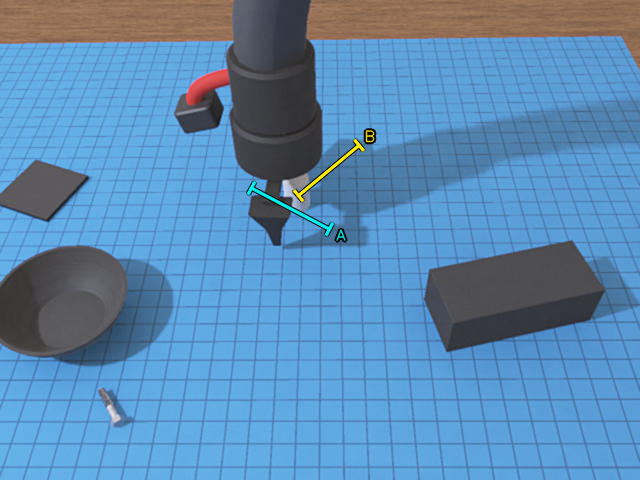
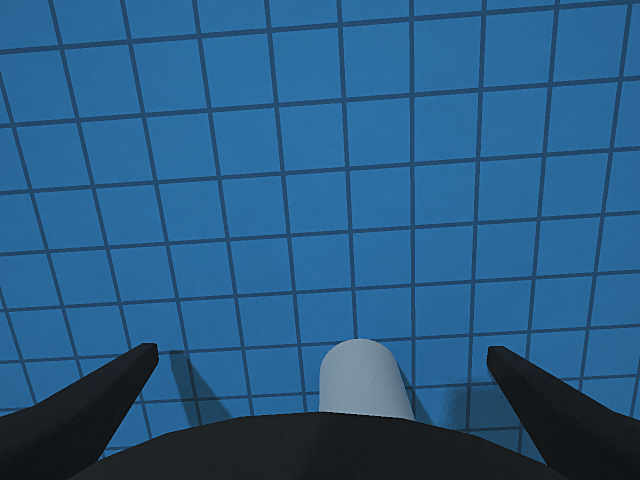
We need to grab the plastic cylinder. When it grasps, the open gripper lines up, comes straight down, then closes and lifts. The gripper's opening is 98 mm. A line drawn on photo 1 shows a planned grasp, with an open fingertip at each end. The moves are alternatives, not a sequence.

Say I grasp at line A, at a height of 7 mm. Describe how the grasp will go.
It slips out as the fingers close.

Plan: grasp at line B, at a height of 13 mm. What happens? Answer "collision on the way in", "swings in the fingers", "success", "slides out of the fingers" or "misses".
collision on the way in

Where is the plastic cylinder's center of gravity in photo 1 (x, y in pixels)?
(296, 191)
